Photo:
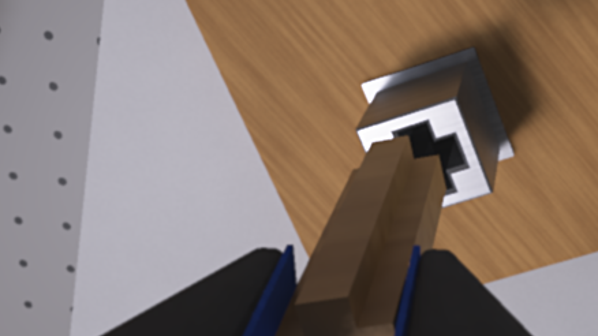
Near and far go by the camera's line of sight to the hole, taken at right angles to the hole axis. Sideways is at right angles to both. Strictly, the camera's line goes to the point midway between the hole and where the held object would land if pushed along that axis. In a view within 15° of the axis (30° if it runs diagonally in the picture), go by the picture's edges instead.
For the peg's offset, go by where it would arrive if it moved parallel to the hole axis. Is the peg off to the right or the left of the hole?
It's off to the left.
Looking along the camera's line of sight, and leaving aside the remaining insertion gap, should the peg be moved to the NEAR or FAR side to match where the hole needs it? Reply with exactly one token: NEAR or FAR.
FAR
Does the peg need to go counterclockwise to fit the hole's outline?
Yes
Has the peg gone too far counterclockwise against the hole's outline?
No
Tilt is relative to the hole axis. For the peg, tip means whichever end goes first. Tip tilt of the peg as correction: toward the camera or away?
As correction, the tip should be tilted 2° toward the camera.
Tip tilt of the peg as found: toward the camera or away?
As found, the tip is tilted 2° away from the camera.
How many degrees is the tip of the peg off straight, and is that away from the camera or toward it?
2°, away from the camera
